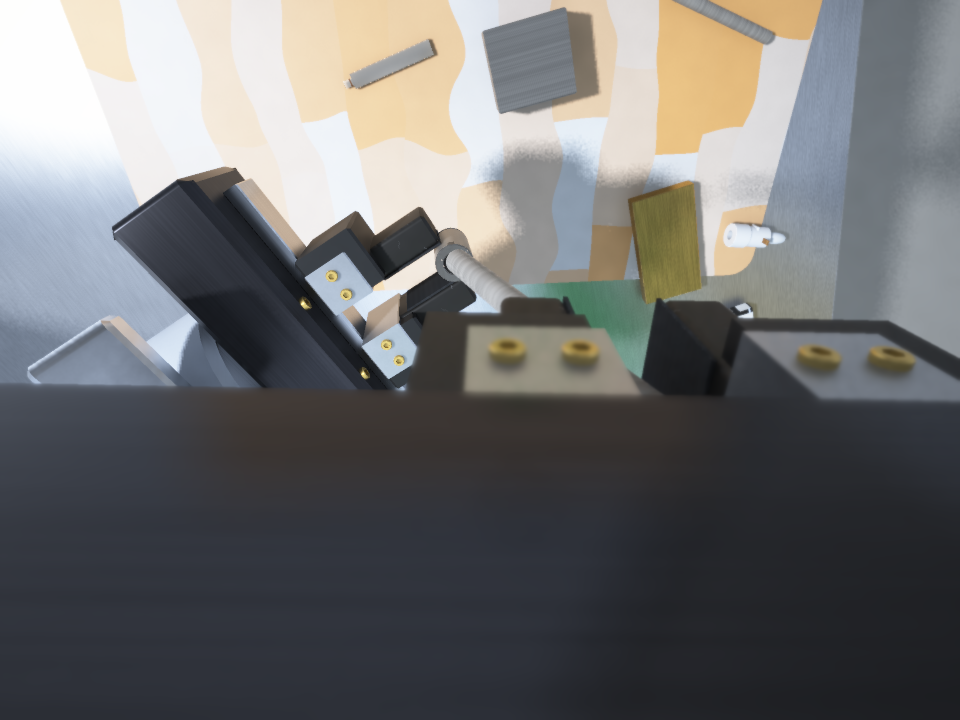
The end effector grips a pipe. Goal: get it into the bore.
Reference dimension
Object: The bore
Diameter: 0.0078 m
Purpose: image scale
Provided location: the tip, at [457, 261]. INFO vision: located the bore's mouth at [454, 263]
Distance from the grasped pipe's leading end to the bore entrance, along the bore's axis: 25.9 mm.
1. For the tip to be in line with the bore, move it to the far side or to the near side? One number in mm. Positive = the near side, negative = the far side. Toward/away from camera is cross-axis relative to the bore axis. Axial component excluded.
-8.5
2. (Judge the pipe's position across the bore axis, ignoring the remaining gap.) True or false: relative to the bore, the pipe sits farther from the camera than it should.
False
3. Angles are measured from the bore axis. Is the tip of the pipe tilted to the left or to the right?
The tip is tilted to the left.
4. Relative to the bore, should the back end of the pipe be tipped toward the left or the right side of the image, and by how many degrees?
Toward the left side, 17 degrees
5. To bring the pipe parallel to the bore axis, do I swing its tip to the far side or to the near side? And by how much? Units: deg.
Far side, 4°
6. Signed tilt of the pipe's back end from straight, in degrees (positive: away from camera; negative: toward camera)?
+4°
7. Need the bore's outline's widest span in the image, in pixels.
22 px
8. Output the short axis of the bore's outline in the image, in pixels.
21 px
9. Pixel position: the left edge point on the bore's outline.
[444, 265]
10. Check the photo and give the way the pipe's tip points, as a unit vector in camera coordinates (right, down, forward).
[-0.40, -0.43, 0.81]
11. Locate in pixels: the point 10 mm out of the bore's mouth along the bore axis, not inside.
[456, 272]
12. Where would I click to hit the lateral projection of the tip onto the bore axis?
[459, 288]
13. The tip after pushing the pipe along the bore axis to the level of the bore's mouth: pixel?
[452, 239]
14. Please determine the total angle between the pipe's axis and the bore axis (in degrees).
17°
